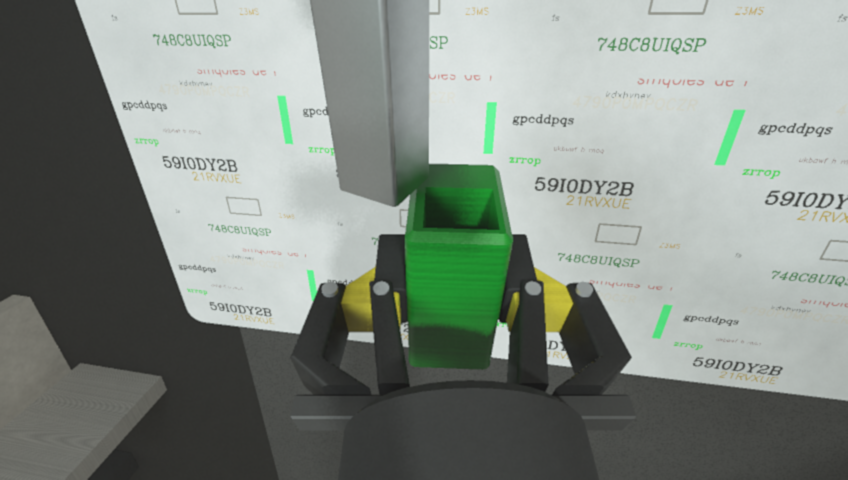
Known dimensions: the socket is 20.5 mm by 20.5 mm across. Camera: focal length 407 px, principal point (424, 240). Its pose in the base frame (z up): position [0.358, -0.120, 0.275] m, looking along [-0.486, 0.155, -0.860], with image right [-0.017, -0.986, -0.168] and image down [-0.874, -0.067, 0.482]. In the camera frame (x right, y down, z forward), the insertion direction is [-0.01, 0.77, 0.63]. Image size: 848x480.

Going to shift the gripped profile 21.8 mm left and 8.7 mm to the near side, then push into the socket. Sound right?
No. That move goes the wrong way. Turn the gripped profile 27 deg counterclockwise, as seen from its back end. Move the gripped profile 21.8 mm right and 8.7 mm to the near side. Then slide it straight in.

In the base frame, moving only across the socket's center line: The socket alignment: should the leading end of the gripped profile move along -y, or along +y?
-y

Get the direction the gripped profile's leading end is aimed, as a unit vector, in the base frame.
[-0.98, 0.04, -0.17]

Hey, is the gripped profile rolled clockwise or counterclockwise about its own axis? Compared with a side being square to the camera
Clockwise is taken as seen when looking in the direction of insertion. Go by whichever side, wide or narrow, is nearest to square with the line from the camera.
Clockwise

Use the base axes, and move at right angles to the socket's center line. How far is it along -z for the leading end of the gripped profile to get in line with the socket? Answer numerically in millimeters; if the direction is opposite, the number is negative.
-4.7

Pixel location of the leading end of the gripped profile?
(385, 182)

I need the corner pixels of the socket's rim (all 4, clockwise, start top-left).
(425, 187), (492, 188), (499, 230), (422, 227)

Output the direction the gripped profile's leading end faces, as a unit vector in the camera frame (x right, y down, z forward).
[0.01, 0.77, 0.63]

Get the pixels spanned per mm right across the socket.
3.5

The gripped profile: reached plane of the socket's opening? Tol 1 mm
No

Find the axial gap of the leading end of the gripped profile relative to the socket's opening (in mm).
2.9 mm

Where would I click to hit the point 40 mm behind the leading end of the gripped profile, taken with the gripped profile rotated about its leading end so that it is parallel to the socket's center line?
(376, 35)

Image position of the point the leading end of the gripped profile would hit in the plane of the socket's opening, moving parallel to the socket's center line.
(386, 190)
